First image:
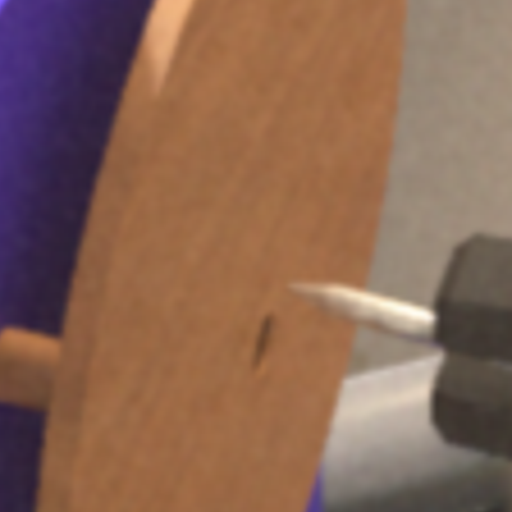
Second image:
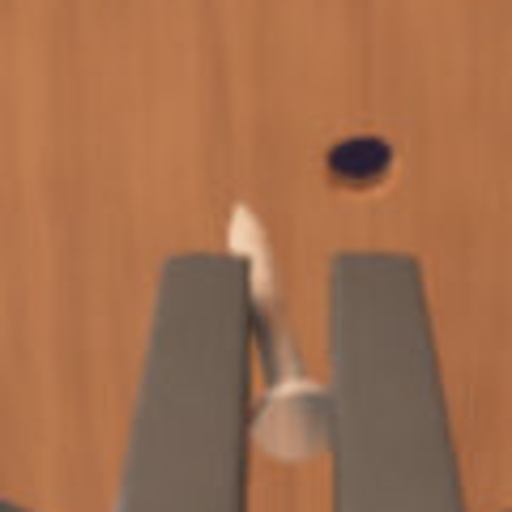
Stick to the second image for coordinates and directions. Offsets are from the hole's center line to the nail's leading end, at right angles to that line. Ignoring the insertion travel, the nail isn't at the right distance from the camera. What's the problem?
It's too far from the camera.
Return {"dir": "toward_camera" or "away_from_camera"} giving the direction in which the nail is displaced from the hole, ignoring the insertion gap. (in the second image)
{"dir": "away_from_camera"}
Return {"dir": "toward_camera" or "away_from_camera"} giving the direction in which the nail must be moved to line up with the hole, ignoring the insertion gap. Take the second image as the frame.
{"dir": "toward_camera"}
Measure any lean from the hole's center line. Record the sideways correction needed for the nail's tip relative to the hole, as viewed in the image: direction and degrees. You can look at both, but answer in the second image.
Right, 8°
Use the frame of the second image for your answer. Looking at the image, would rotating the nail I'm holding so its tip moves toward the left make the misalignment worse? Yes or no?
Yes
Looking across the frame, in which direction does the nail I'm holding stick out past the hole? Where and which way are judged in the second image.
To the left.
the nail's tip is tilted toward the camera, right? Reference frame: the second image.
no
